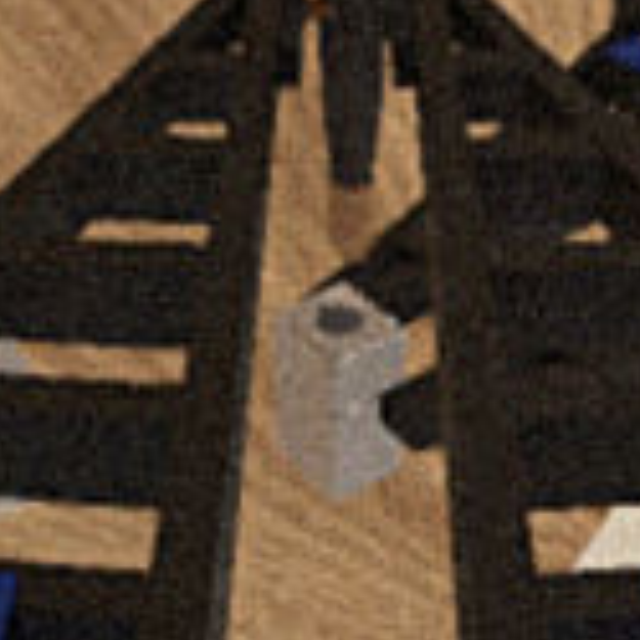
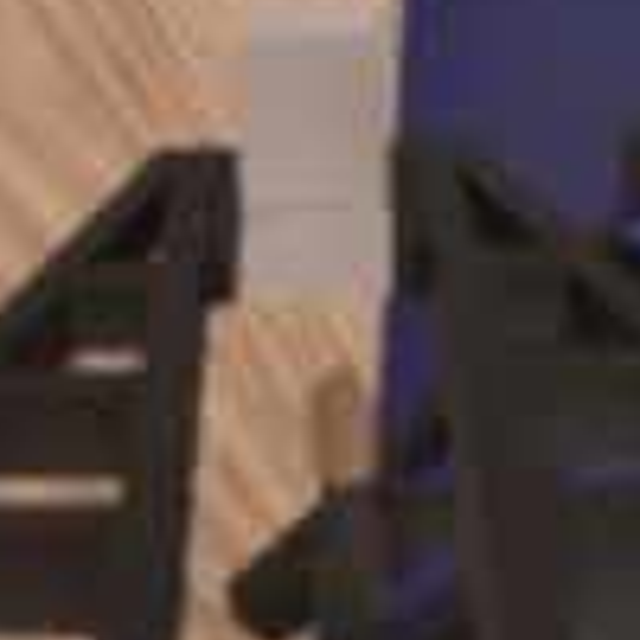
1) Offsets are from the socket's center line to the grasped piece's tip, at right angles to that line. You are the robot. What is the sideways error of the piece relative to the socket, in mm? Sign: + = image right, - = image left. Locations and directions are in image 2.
+1.9 mm

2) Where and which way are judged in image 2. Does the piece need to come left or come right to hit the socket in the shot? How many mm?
Left, 1.9 mm

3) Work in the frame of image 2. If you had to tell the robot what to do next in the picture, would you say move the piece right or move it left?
I'd say move it left.
